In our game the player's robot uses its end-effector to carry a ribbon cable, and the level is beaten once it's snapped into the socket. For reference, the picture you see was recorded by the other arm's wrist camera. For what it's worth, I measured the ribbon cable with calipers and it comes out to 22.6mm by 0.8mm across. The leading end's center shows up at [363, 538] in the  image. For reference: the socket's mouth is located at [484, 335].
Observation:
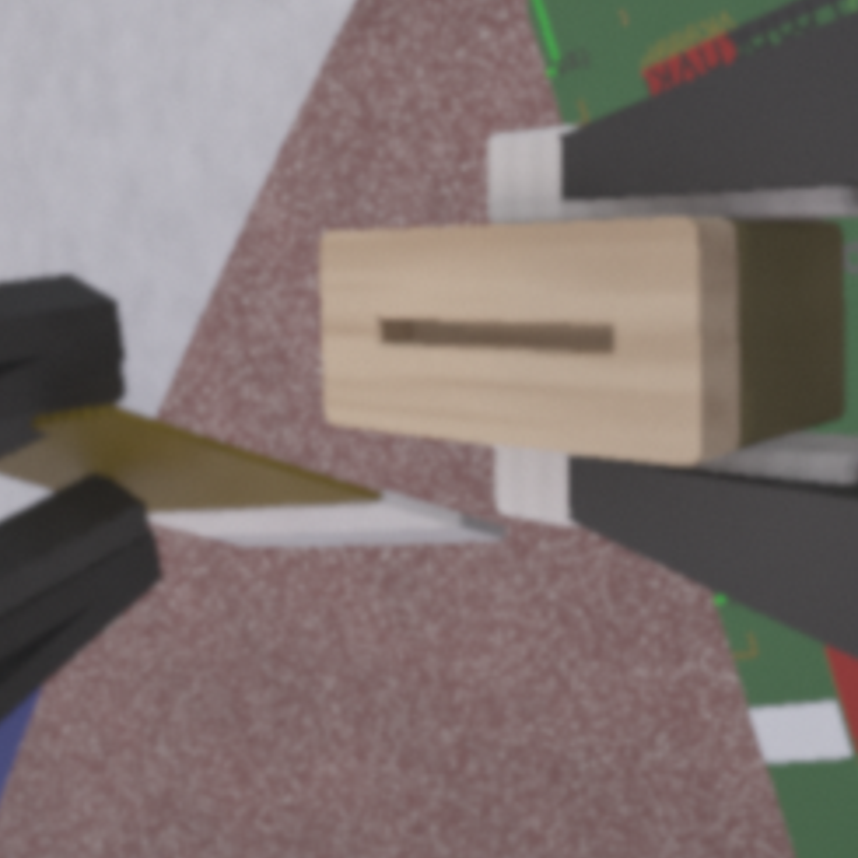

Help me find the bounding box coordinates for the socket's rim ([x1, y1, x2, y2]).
[377, 317, 611, 354]
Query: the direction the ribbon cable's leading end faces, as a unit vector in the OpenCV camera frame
[0.57, 0.36, 0.74]
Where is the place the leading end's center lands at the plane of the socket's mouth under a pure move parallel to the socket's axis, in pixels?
[557, 490]
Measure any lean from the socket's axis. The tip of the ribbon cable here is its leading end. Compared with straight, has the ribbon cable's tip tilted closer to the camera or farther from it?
Farther from the camera.
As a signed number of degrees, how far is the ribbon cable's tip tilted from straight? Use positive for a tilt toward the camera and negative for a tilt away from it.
-5°
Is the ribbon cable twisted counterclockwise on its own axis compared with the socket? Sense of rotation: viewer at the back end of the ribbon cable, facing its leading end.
Yes
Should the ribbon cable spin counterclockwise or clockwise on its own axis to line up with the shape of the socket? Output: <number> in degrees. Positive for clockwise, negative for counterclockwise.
10
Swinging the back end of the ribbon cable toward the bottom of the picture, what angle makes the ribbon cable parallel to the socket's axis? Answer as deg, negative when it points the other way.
21
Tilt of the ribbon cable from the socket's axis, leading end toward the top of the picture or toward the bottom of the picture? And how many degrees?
21° down
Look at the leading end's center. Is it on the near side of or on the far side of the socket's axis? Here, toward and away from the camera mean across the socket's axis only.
Near side
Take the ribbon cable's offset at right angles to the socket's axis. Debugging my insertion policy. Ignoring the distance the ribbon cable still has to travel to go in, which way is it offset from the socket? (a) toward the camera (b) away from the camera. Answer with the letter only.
a
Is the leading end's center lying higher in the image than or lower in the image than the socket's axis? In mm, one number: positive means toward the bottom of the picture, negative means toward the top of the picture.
12
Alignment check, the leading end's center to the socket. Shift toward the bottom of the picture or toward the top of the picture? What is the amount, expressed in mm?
12 mm up
